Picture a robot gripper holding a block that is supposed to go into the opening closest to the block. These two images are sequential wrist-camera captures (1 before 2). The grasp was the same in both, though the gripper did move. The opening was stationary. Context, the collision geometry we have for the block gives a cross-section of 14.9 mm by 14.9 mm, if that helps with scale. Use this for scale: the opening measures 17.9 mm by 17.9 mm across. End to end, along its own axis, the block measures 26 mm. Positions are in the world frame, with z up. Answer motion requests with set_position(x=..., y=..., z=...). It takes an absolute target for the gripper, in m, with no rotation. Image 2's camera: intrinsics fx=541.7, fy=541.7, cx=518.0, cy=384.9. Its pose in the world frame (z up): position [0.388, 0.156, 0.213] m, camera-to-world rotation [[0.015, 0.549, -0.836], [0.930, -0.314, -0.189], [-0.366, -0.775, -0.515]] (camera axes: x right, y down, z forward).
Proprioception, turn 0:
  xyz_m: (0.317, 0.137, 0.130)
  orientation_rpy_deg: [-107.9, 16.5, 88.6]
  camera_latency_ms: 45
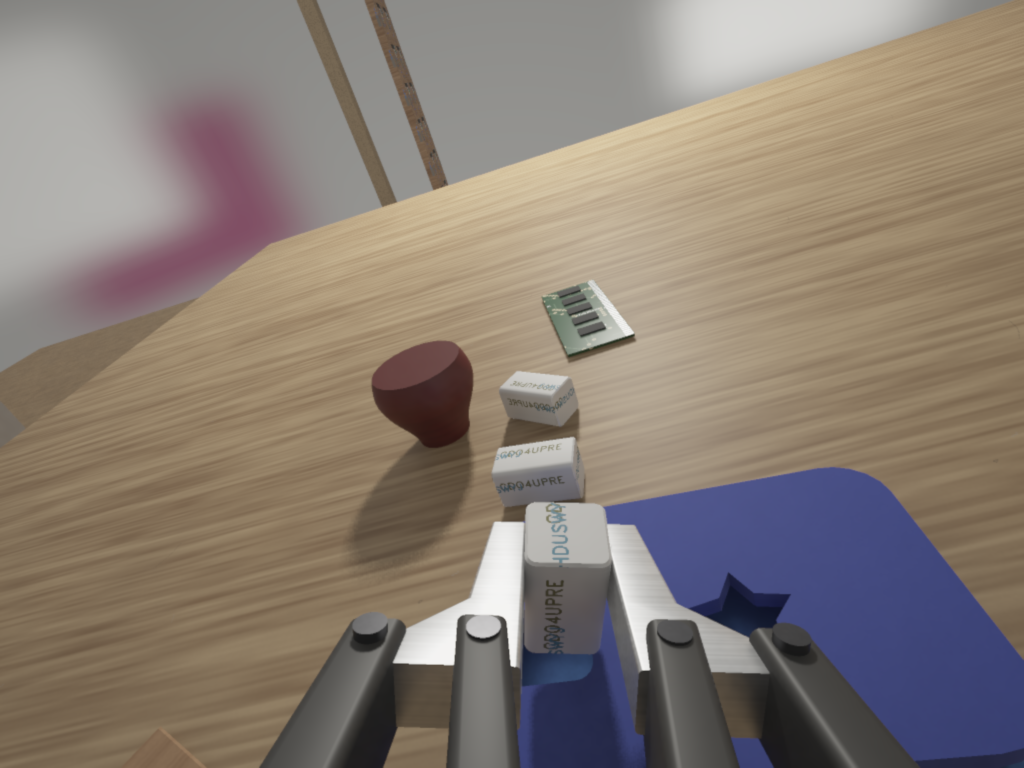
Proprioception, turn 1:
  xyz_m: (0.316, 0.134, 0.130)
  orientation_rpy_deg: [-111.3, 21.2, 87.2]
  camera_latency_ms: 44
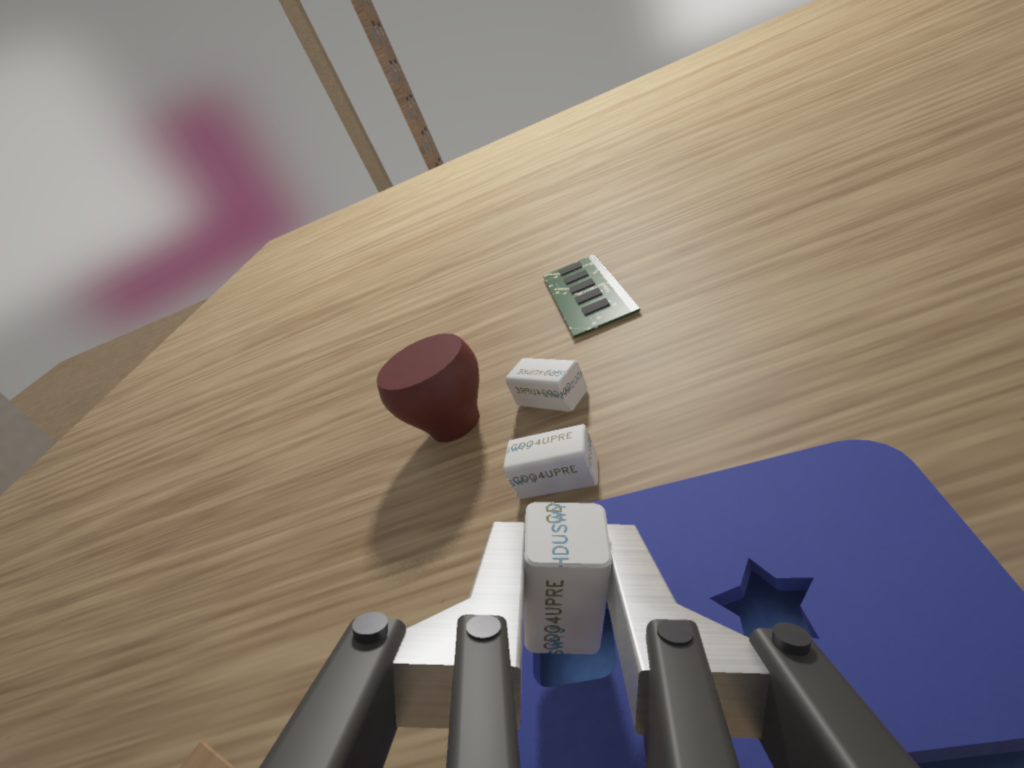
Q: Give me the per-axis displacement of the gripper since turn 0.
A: (-0.001, -0.003, 0.000)
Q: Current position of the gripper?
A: (0.316, 0.134, 0.130)
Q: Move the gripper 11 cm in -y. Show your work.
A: Now at (0.316, 0.134, 0.130)
Move by (0.000, -0.110, 0.000)
x: 0.316 + 0.000 = 0.316
y: 0.134 - 0.110 = 0.024
z: 0.130 + 0.000 = 0.130
Answer: set_position(x=0.316, y=0.024, z=0.130)
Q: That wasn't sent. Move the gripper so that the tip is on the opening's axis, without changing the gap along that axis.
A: set_position(x=0.316, y=0.134, z=0.130)
